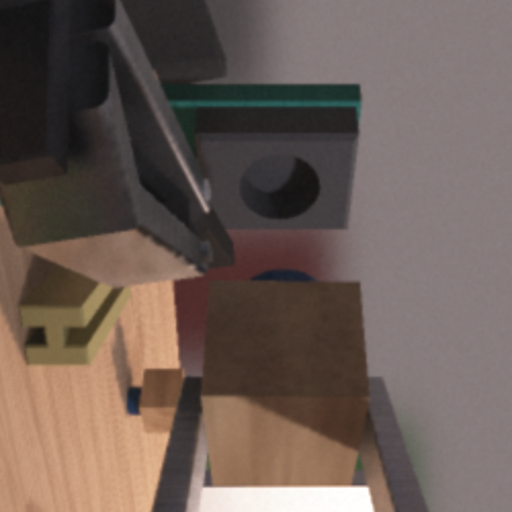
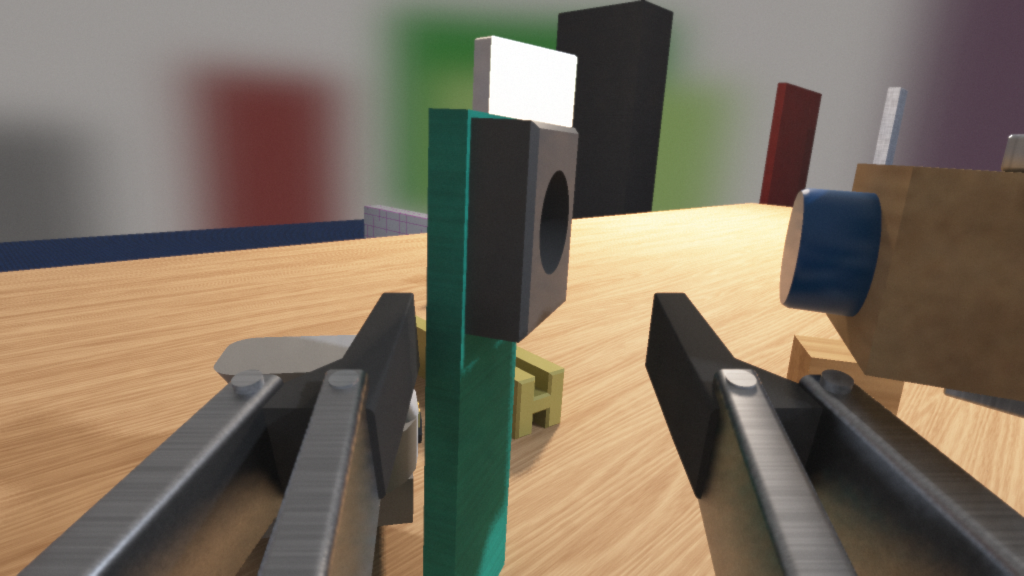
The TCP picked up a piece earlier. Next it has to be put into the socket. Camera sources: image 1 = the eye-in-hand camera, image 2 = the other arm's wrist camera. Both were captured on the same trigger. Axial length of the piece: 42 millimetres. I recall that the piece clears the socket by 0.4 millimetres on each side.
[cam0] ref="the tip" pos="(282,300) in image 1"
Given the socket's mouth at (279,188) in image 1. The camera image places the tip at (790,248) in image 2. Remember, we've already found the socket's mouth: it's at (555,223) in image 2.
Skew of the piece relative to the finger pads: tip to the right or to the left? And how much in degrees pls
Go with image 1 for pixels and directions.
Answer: right, 0.6°
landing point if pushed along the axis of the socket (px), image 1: (280,174)
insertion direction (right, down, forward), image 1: [0.00, -0.83, 0.55]
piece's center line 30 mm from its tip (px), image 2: (981,268)
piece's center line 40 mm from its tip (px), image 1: (283,438)

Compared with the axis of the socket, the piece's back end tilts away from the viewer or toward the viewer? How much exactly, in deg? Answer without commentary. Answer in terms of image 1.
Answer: 0.0°
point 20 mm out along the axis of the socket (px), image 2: (645,231)
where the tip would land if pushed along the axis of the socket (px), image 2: (549,224)

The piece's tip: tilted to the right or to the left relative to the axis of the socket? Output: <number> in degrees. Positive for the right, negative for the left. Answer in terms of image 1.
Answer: 0.6
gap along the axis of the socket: 48 mm
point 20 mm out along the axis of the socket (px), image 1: (280,236)

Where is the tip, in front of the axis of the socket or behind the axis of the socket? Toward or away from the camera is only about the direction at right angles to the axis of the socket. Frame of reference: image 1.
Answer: in front
